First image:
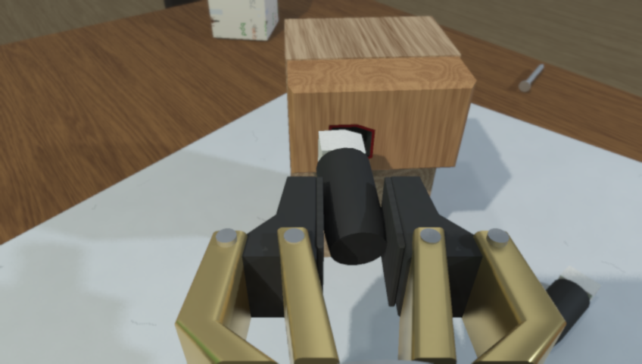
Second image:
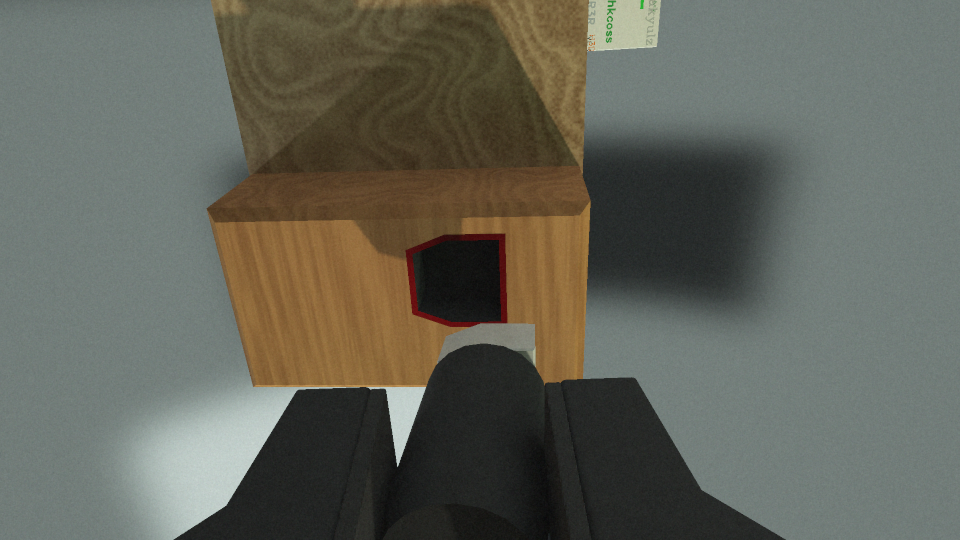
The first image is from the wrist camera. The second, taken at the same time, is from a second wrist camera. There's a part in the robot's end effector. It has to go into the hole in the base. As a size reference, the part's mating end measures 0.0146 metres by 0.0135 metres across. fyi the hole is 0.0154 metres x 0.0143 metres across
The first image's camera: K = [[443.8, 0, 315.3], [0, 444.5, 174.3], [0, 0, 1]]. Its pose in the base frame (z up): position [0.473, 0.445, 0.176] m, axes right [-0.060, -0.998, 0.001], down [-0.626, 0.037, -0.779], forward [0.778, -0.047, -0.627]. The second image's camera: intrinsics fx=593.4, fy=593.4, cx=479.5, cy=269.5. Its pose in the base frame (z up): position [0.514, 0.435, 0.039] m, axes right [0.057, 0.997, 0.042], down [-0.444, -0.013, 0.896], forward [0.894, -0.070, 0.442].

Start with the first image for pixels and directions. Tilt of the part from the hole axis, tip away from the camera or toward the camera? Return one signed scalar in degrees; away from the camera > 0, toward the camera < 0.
-8
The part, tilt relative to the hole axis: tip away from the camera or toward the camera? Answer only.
Toward
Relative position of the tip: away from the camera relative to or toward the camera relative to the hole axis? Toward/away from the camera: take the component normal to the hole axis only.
Toward
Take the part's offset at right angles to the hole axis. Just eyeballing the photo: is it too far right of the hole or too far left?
It's too far left.
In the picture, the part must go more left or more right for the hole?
More right
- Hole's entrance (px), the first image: [351, 144]
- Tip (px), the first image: [339, 146]
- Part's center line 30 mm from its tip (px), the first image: [352, 220]
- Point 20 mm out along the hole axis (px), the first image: [358, 180]
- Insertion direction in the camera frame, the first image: [-0.06, -0.63, 0.78]
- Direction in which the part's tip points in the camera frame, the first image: [-0.09, -0.72, 0.68]
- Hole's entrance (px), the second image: [457, 282]
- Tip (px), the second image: [491, 366]
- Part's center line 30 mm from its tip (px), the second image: [470, 499]
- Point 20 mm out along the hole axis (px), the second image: [444, 349]
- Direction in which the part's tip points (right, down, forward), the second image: [0.09, -0.32, 0.94]
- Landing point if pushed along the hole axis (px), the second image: [494, 323]
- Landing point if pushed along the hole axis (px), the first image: [335, 126]
